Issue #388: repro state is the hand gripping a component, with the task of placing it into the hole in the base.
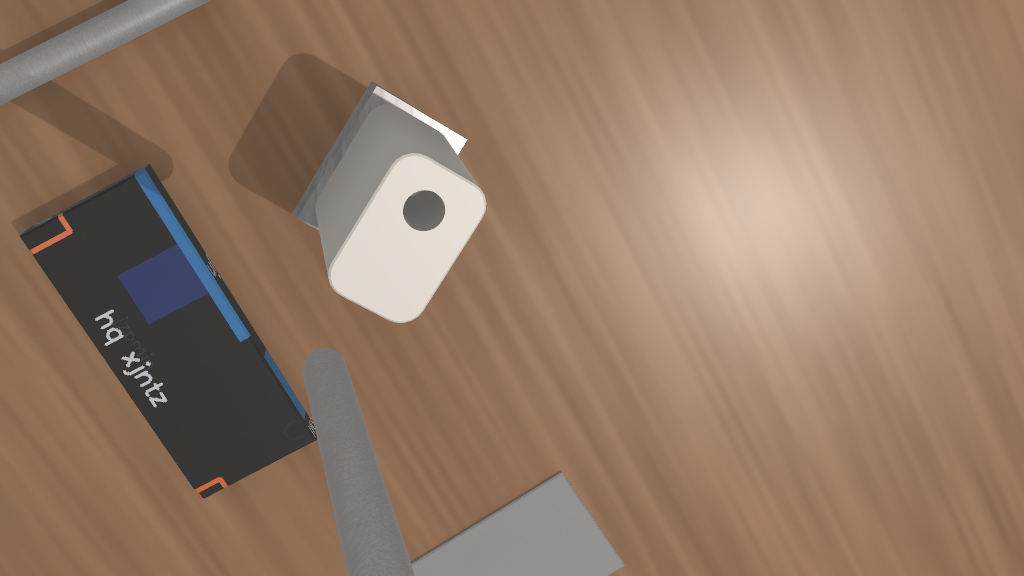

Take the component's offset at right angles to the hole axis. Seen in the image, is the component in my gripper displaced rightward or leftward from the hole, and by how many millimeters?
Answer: Leftward, 25.8 mm
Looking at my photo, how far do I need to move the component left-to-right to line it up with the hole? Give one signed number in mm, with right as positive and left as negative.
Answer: +25.8 mm
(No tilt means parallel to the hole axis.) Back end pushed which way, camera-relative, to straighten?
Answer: Away from the camera.
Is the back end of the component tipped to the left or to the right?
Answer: right
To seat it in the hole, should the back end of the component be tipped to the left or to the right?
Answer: left
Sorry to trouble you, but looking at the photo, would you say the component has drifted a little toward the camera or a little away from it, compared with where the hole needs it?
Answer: away
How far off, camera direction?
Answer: 12.4 mm too far from the camera.
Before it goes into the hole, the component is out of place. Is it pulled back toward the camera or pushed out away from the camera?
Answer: Pushed out
